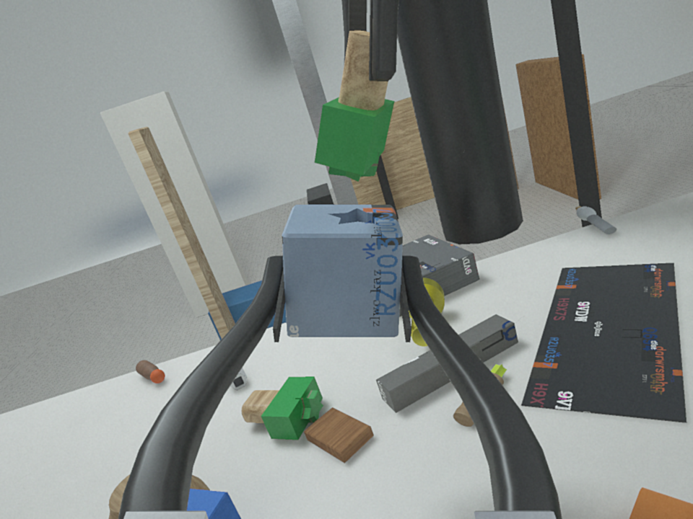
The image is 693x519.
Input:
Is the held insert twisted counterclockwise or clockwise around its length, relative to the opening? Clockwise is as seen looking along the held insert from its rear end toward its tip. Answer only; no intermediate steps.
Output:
Clockwise
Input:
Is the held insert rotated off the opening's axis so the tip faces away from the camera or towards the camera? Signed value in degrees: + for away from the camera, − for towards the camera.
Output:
7
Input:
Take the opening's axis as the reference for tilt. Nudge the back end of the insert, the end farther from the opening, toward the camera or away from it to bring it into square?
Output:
Away from it
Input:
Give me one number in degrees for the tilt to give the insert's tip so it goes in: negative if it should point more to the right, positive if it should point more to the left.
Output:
-10°
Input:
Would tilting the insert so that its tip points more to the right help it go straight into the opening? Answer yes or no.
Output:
yes
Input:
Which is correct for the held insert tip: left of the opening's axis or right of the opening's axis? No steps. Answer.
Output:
Left
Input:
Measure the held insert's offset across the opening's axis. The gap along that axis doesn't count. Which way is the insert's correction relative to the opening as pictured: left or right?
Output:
Right
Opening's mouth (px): (357, 216)
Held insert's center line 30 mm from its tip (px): (364, 87)
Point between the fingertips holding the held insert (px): (367, 85)
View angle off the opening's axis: 74 degrees
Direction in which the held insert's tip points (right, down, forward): [-0.17, 0.87, 0.47]
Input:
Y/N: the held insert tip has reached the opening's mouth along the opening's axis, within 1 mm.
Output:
No
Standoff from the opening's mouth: 17.0 mm
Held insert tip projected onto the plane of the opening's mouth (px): (348, 217)
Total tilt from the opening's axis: 12 degrees
